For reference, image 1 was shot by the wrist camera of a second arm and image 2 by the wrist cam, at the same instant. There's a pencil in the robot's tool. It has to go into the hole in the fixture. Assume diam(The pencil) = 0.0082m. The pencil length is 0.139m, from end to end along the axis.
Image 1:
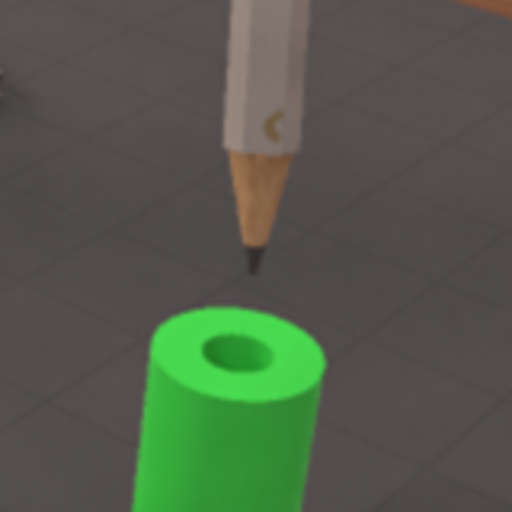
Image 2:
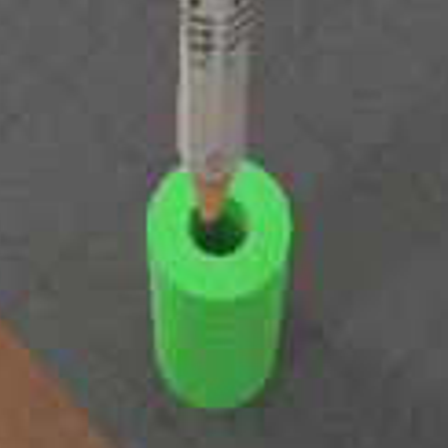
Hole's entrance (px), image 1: (237,353)
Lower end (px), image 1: (252,274)
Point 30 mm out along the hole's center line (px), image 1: (271,118)
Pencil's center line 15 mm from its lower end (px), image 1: (261,138)
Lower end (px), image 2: (209,231)
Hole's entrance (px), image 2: (218,224)
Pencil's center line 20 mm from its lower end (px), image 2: (211,119)
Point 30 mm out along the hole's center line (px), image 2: (221,128)
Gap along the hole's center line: 14.2 mm
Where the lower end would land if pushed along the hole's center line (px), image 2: (209,272)
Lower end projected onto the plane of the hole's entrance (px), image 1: (237,383)
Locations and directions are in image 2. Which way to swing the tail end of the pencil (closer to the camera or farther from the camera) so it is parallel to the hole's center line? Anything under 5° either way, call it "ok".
Closer
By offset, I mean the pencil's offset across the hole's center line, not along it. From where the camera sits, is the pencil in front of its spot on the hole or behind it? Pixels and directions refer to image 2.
in front
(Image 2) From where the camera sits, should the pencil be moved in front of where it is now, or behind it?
behind
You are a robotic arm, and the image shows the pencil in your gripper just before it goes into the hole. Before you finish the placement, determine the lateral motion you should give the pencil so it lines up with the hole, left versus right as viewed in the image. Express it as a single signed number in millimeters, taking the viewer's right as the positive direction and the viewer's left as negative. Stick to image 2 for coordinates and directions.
+1.2 mm
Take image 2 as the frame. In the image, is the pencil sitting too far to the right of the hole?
No
